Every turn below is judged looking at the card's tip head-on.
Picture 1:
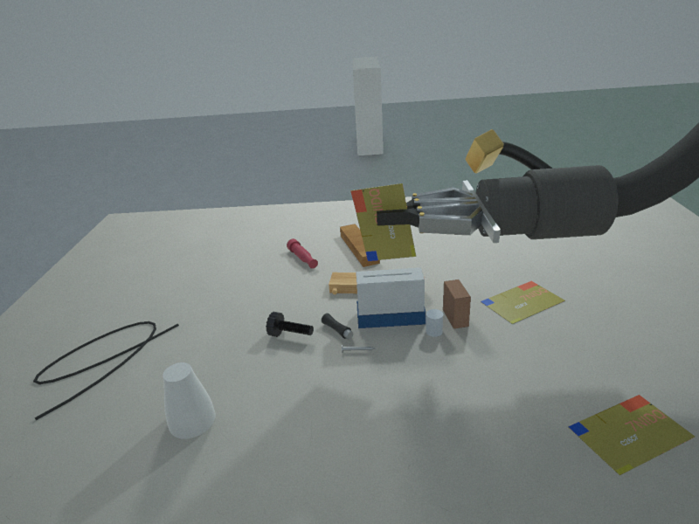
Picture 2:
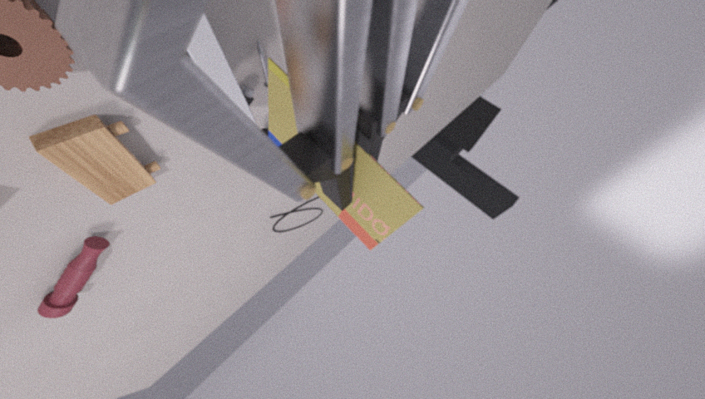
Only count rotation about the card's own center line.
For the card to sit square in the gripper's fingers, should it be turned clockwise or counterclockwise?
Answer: clockwise
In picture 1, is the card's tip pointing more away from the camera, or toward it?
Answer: away
